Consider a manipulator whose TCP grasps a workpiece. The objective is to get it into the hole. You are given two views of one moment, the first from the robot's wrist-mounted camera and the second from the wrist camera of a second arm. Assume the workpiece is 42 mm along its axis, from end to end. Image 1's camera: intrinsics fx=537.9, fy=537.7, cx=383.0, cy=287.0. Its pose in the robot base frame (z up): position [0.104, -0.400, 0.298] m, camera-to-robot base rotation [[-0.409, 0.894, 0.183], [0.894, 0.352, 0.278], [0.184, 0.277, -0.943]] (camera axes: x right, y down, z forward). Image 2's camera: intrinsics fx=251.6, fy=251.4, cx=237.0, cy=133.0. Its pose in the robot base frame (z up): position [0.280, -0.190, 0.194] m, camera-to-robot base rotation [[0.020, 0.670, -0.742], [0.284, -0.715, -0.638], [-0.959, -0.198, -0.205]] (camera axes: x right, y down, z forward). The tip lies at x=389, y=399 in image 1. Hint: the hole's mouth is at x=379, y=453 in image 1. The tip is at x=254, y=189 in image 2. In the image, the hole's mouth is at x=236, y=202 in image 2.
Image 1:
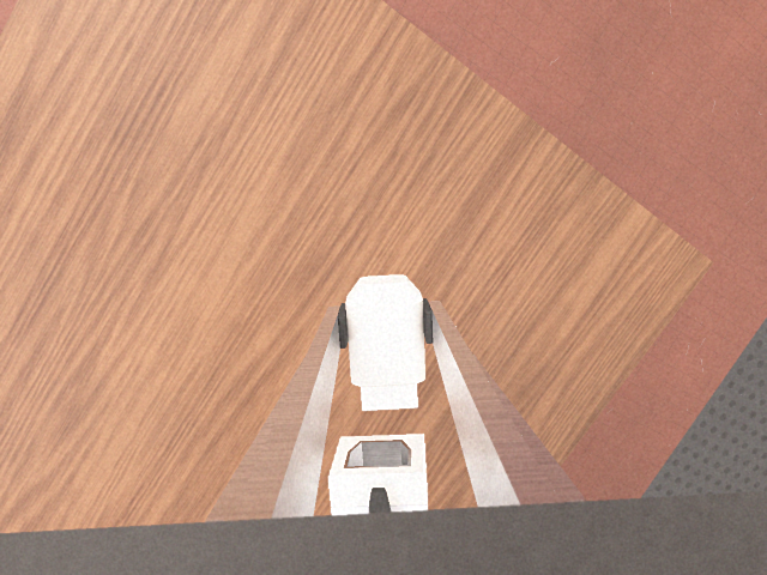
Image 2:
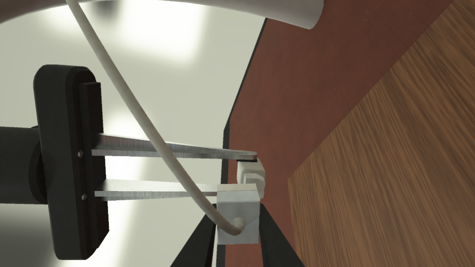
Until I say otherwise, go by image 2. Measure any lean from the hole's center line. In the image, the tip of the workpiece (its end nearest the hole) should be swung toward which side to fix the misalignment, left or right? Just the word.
left

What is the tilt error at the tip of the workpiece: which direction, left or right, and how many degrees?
Right, 1.7°

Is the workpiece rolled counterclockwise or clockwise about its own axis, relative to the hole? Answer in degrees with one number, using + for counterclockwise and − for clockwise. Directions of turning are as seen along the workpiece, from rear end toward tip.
4.4

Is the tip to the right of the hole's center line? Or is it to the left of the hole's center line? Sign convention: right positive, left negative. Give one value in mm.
14

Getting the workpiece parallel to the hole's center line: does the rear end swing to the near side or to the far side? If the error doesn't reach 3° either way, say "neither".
neither

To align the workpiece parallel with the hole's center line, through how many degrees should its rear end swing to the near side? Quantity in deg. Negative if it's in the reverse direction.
-1.4

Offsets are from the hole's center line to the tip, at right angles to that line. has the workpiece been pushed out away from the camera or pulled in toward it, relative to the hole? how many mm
pulled in toward the camera, 1 mm

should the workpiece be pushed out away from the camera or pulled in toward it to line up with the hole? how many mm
pushed out away from the camera, 1 mm
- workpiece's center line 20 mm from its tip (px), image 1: x=386, y=344
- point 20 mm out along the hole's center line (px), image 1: x=374, y=394
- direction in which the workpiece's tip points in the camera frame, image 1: [0.05, 0.97, 0.23]
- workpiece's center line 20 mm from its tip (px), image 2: x=251, y=178
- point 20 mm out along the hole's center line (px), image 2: x=235, y=189
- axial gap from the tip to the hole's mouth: 12 mm
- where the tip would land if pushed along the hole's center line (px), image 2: x=256, y=197
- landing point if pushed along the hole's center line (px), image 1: x=391, y=433
